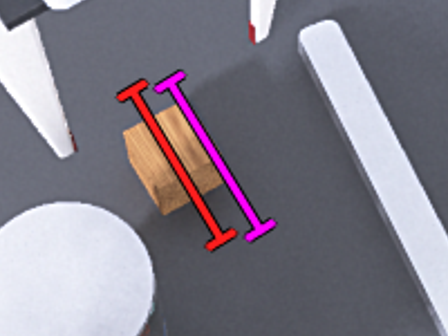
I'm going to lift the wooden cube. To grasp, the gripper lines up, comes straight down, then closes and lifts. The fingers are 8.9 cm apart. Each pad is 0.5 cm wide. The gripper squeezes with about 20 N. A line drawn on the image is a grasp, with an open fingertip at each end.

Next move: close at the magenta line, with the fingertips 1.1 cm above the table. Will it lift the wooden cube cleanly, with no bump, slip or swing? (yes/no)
no
